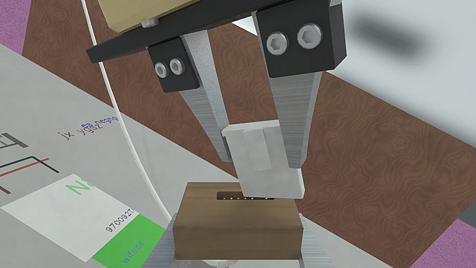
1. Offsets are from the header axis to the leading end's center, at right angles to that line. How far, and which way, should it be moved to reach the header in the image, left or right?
11 mm left
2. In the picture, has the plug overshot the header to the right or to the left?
It has overshot to the right.
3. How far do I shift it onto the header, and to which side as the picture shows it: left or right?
11 mm to the left
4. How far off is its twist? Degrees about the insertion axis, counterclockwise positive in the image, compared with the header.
-22
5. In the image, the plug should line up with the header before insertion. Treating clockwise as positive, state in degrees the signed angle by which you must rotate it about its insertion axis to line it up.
-22°
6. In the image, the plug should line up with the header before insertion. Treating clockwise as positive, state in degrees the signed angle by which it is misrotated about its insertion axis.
+22°
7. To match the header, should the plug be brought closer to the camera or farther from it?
Farther
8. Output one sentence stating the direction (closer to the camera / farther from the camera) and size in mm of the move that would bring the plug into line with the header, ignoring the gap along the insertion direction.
Move it 5 mm farther from the camera.
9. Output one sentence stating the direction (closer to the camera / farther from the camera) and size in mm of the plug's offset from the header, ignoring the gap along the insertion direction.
The plug is 5 mm closer to the camera.
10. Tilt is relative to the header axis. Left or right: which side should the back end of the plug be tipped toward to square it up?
Right
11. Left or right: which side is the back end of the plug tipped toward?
Left
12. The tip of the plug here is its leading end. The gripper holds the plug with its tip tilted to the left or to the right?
The tip is tilted to the right.
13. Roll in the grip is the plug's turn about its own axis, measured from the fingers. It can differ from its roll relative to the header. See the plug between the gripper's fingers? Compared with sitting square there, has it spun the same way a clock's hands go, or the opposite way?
It has spun the opposite way to a clock's hands, by 11°.
